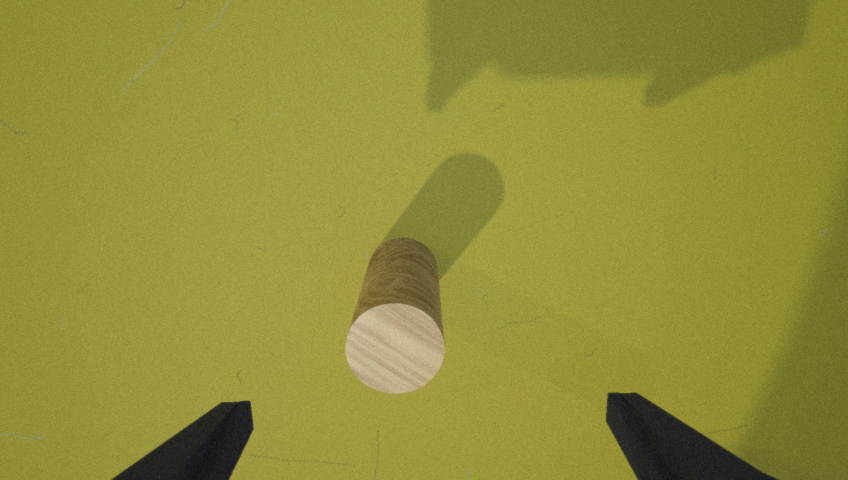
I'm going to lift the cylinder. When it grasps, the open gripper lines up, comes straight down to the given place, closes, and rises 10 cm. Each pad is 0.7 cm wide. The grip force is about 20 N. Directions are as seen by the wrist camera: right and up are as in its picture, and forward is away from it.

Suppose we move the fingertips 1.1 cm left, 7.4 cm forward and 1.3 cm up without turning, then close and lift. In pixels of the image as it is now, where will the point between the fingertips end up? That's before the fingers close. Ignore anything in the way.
[393, 305]

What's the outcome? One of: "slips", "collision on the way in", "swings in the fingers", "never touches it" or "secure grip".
secure grip

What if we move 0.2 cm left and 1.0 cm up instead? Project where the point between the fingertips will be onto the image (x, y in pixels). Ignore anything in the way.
[420, 360]

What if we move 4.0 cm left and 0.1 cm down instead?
[231, 412]

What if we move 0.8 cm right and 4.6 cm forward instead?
[454, 361]

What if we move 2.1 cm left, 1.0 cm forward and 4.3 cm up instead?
[333, 198]

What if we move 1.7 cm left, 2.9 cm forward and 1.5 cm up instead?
[360, 316]

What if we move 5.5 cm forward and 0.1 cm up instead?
[427, 352]

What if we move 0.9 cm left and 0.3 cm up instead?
[382, 395]
